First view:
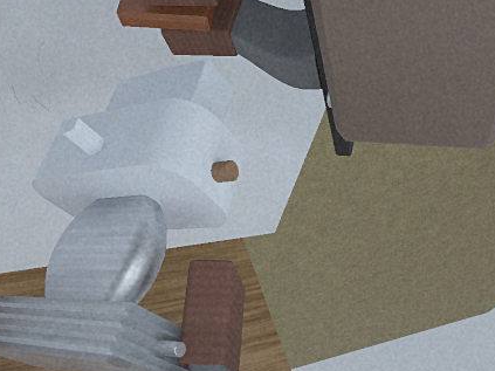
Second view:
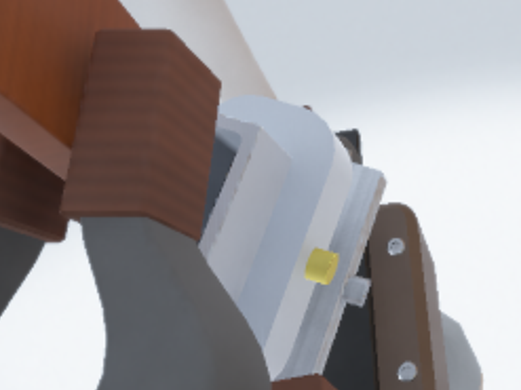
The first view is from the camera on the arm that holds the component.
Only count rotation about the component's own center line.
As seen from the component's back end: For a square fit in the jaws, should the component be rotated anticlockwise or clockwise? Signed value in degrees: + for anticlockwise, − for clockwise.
-25.3
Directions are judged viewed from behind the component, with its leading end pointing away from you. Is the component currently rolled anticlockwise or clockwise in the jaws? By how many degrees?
anticlockwise, 25.3 degrees
